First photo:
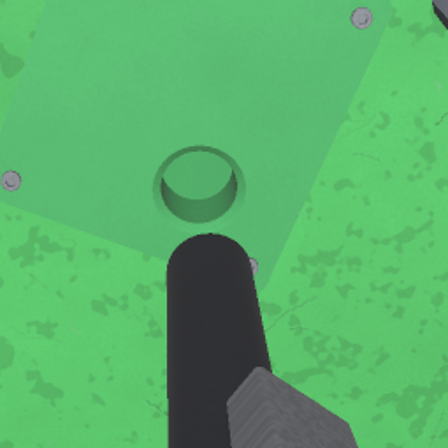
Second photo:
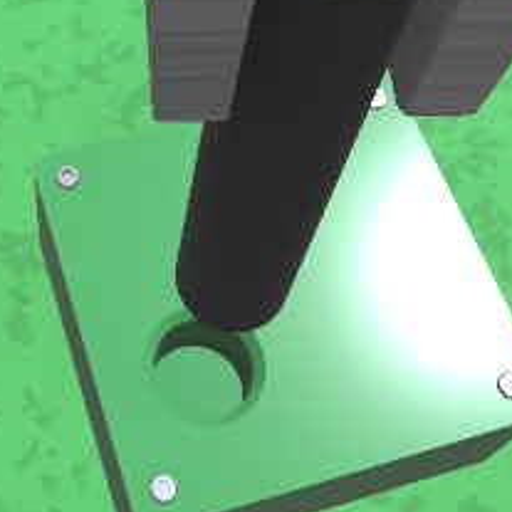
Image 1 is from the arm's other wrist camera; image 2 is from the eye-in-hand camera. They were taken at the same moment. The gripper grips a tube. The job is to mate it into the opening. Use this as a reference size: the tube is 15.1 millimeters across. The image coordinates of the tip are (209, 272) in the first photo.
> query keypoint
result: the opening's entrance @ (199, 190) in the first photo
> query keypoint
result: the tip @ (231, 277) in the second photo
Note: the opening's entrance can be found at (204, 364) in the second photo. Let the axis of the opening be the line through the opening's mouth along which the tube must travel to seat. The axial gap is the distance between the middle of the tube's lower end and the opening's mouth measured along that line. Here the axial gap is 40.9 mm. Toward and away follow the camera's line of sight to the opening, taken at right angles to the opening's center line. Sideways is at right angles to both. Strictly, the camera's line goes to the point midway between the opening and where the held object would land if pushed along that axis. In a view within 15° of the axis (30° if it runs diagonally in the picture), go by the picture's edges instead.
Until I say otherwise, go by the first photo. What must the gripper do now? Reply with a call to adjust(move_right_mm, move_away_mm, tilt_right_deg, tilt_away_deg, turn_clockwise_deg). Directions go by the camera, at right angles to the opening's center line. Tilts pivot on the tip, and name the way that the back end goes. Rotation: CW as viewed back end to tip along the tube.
adjust(-0.3, -0.4, 0, 0, 0)

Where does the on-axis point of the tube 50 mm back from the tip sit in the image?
(225, 434)

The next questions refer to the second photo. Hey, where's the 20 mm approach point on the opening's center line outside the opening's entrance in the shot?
(216, 324)

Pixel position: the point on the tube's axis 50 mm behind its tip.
(289, 90)

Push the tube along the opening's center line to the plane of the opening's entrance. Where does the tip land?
(204, 367)

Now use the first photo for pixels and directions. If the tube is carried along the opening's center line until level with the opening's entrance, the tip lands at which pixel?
(201, 191)
